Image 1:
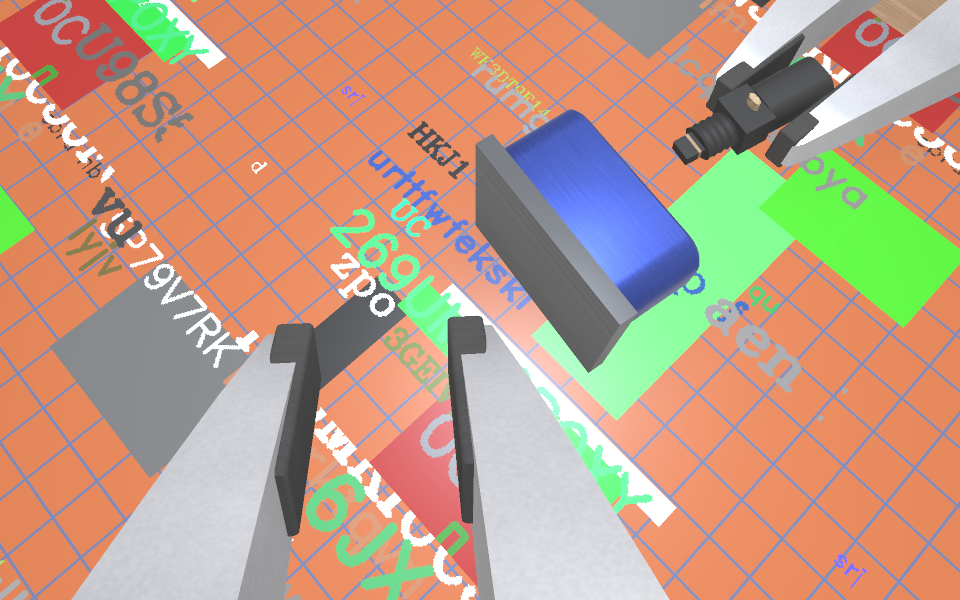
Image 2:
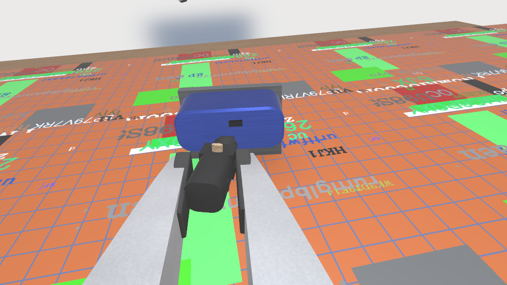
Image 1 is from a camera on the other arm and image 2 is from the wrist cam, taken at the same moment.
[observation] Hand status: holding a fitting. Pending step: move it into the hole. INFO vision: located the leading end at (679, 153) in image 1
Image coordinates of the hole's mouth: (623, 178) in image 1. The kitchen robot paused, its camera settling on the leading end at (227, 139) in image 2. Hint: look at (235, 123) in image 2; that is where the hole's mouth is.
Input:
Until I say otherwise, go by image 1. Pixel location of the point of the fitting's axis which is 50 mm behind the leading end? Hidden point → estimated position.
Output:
(814, 80)
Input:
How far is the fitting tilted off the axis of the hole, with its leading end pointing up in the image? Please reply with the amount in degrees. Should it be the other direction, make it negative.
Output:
4
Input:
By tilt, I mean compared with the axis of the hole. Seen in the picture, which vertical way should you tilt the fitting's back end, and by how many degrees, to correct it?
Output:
Up, 4°
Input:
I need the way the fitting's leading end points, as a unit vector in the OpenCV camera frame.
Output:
[-0.88, 0.48, -0.06]
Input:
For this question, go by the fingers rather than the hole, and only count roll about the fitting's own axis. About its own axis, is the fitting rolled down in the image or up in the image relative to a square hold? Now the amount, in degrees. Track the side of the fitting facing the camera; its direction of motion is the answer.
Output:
up, 1 degree
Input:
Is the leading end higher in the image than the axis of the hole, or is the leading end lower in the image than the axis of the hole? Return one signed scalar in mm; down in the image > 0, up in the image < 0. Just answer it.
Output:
3
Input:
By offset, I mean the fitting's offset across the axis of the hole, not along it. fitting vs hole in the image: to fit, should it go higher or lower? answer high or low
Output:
high
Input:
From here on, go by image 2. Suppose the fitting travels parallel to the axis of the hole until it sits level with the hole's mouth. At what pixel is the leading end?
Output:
(229, 121)
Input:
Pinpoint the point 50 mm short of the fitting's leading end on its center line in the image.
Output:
(203, 197)
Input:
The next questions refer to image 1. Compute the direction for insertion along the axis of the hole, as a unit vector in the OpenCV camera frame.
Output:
[-0.82, 0.53, -0.20]
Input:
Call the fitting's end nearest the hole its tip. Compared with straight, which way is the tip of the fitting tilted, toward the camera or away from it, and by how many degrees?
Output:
Away from the camera, 8°
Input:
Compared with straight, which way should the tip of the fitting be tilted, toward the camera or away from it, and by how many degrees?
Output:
Toward the camera, 8°
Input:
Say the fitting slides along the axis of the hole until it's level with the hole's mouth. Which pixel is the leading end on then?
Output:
(631, 184)
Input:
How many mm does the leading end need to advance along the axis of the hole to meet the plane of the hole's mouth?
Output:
19 mm
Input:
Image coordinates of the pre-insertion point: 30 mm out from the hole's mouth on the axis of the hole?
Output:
(696, 131)
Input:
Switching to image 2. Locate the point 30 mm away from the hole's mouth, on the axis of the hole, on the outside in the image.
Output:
(233, 152)
